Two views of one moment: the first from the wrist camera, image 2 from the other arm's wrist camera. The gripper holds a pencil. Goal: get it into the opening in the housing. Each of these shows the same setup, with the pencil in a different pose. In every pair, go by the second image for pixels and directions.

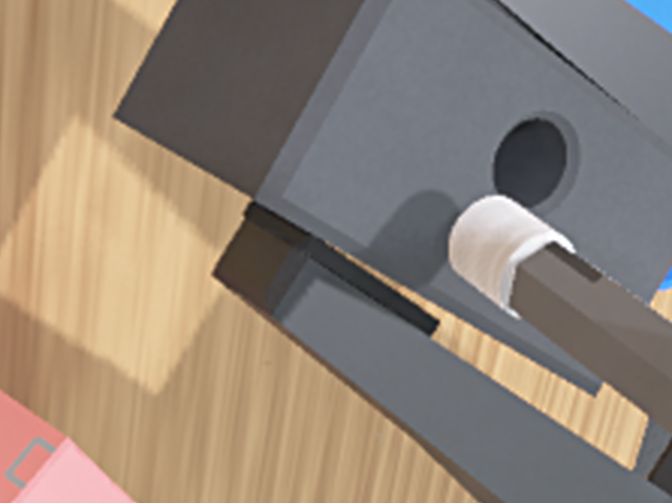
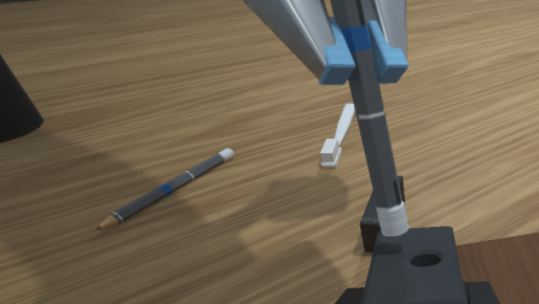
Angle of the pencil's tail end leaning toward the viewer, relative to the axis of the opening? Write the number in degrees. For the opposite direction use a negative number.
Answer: 4
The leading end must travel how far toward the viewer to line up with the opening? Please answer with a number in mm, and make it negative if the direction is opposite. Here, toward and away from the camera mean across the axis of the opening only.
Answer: 7.0
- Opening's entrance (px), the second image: (425, 257)
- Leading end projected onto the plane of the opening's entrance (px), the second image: (397, 249)

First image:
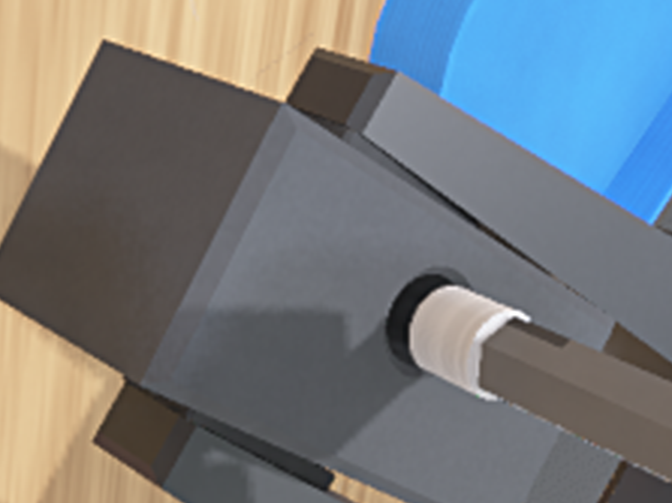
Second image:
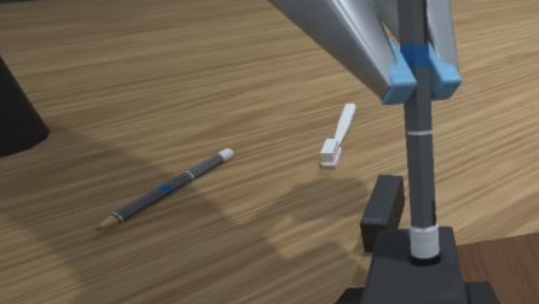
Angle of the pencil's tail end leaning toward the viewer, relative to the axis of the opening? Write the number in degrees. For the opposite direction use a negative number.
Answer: 0
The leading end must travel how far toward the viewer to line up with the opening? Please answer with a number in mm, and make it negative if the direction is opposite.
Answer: 0.0
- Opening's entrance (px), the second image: (425, 257)
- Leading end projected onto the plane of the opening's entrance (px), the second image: (425, 257)

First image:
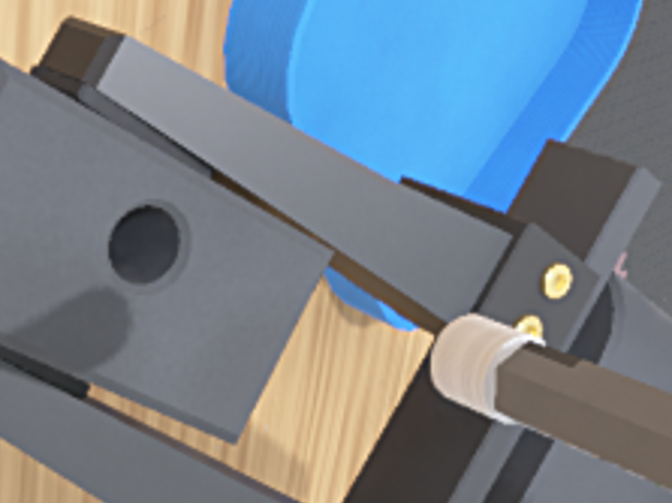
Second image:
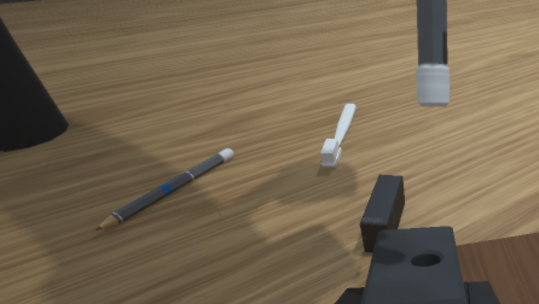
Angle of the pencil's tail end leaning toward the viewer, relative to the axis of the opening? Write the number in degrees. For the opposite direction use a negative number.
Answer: -5
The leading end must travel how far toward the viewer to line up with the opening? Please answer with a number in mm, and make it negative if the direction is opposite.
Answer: -5.5
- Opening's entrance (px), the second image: (425, 257)
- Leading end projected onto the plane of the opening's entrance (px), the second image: (440, 265)

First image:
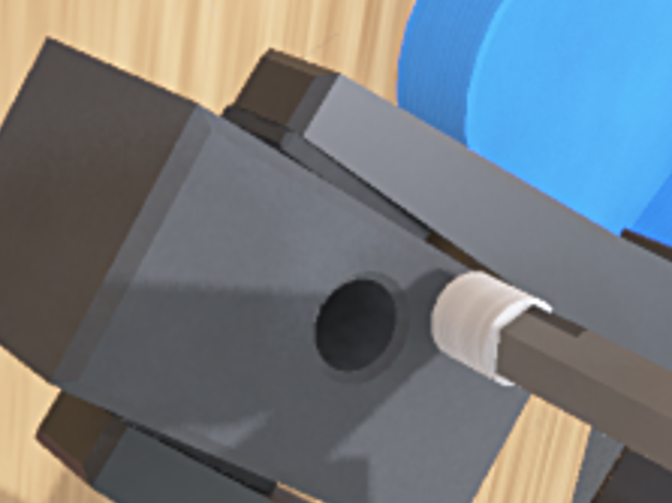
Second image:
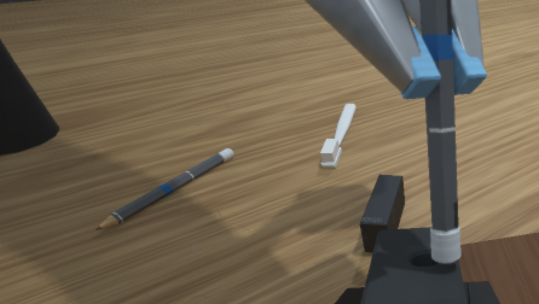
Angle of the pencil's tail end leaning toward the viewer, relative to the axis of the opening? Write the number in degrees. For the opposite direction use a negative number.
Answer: 1
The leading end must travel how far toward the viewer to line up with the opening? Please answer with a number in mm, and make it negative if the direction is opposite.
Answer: -6.9
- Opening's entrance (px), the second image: (425, 257)
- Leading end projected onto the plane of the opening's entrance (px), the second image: (446, 267)

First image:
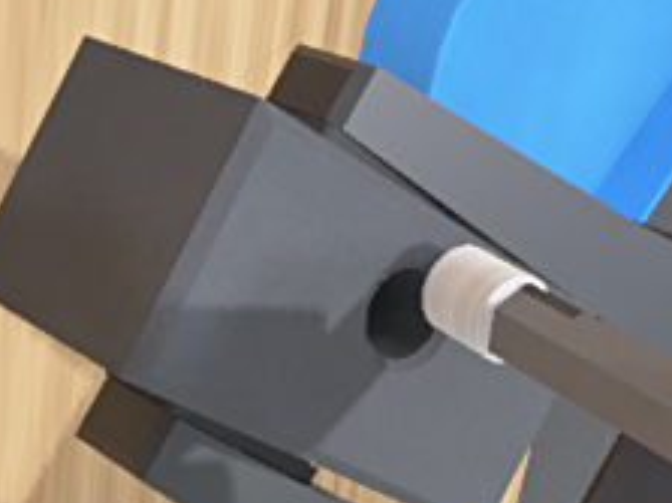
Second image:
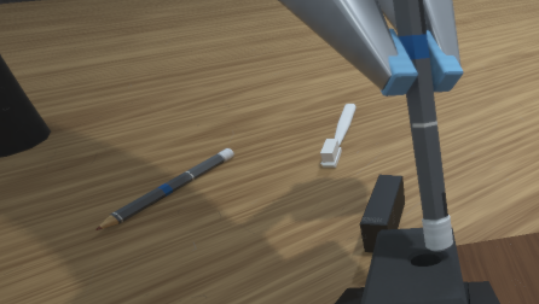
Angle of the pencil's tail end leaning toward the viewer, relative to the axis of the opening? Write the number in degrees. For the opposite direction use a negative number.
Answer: 1
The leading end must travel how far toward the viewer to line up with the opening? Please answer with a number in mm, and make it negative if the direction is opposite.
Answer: 0.2
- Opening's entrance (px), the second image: (425, 257)
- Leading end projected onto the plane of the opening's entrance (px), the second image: (440, 256)

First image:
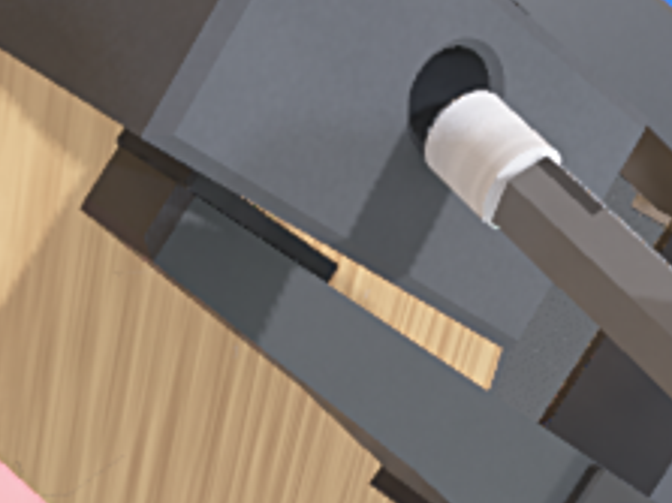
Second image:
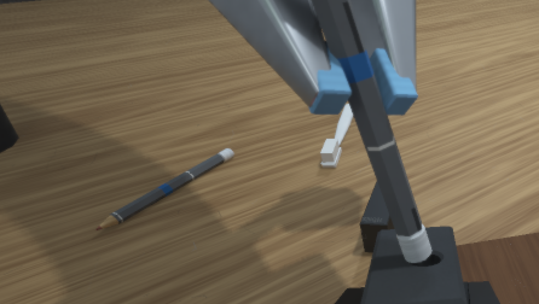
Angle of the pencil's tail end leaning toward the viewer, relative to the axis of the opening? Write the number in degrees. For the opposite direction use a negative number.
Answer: 10
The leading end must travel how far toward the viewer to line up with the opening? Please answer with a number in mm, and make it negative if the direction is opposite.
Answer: -0.6
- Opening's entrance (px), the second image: (425, 257)
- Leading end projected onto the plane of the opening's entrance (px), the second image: (419, 259)
